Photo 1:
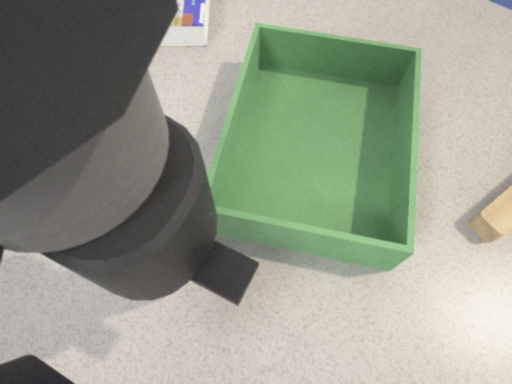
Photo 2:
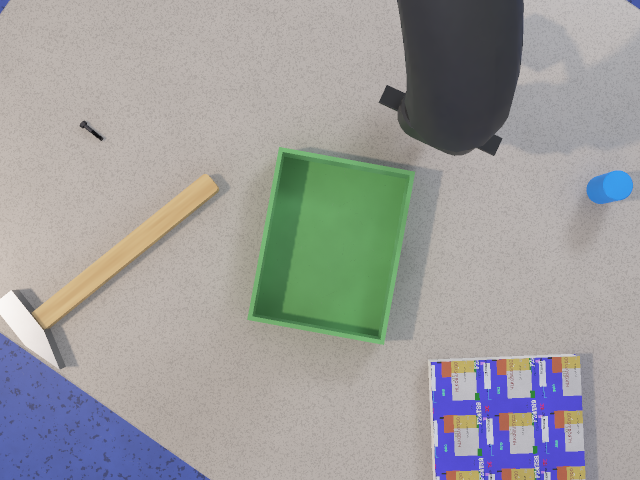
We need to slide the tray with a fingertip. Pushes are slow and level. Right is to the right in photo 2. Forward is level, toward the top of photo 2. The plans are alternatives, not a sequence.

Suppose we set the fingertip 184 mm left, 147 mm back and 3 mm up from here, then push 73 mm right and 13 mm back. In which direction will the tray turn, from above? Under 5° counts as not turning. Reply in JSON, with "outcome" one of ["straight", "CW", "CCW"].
{"outcome": "CCW"}

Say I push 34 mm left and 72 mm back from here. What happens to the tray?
It slides, and turns clockwise by about 10° (seen from above).

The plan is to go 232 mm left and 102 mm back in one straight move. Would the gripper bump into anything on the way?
Yes

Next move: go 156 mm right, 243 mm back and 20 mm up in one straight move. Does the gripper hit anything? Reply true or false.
false

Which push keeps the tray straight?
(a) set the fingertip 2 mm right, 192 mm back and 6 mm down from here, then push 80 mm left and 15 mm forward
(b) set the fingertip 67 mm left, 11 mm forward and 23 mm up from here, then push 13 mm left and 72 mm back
(b)

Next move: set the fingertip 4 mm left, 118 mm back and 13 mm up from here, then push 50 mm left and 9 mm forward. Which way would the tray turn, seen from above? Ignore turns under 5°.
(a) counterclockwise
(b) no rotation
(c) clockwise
b

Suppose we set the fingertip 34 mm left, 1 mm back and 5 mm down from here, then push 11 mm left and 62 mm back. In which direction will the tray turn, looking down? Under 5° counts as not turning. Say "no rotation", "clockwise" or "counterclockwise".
clockwise

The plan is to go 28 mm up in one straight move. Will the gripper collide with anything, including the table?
No

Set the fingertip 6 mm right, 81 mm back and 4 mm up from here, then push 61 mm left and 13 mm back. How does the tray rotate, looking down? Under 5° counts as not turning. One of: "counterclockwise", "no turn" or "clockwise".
no turn
